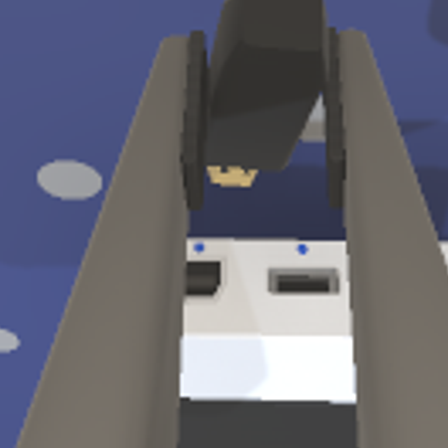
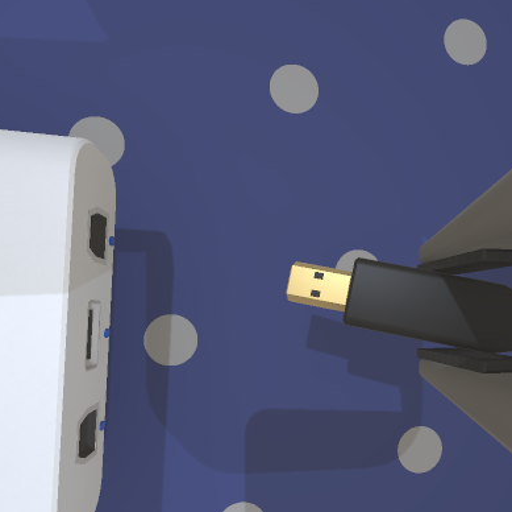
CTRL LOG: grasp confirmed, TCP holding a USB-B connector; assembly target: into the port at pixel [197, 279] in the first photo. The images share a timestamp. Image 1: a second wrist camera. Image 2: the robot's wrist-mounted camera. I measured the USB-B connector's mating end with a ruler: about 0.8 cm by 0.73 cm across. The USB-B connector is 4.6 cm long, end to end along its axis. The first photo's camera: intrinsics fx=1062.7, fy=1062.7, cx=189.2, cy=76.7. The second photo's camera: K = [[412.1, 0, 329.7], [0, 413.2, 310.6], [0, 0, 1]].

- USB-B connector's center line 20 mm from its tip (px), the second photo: [389, 299]

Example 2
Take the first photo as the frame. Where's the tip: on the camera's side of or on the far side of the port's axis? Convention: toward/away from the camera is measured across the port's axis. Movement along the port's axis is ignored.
camera's side

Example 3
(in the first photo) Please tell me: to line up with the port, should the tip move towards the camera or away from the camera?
away
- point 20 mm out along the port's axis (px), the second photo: [205, 242]

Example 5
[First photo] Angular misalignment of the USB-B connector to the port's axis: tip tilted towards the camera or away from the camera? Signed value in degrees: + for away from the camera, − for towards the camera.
15.1

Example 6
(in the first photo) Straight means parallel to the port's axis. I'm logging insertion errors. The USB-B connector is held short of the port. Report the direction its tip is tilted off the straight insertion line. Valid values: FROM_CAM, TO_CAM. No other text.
FROM_CAM
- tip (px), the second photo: [291, 281]
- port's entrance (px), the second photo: [98, 235]
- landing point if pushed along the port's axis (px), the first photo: [234, 288]
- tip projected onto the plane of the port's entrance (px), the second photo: [92, 269]

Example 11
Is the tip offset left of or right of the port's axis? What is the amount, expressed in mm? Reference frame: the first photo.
7 mm right

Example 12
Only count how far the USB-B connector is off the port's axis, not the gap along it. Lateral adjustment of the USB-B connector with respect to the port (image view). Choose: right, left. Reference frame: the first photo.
Left
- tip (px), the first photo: [231, 163]
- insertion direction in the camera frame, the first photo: [0.04, 0.66, 0.75]
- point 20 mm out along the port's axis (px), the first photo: [193, 217]

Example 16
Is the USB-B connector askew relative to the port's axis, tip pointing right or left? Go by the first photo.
left

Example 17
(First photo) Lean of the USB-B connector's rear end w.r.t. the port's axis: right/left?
right

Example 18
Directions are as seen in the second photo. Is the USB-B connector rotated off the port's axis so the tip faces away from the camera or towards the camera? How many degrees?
15.5° away

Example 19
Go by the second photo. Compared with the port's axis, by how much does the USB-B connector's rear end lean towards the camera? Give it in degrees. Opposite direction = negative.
15.5
